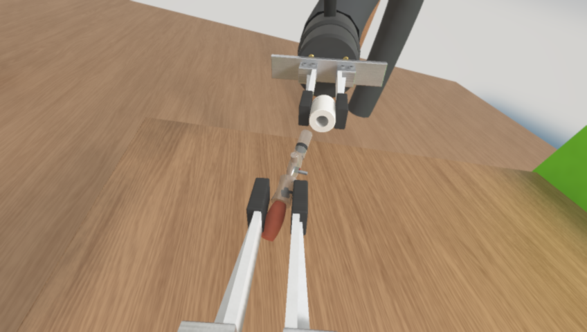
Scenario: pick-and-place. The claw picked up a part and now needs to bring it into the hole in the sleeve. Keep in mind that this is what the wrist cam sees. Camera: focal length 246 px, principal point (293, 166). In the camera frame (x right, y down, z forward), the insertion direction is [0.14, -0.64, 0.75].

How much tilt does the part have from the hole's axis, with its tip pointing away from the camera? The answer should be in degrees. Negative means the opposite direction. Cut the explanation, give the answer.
-17
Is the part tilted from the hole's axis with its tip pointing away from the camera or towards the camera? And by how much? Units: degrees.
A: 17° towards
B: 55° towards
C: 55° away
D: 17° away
A
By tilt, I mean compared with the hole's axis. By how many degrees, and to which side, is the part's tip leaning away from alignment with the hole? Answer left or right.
9 degrees, right
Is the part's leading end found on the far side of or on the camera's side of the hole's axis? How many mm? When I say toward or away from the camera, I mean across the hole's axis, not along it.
Far side, 5 mm
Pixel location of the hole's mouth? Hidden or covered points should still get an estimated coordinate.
(322, 121)
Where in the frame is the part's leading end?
(306, 133)
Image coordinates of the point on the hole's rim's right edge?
(328, 122)
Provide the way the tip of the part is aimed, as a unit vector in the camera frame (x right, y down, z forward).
[0.30, -0.80, 0.52]
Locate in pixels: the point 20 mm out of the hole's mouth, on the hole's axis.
(320, 137)
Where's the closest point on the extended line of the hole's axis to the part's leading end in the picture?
(321, 129)
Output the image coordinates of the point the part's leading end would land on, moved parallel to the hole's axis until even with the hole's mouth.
(308, 125)
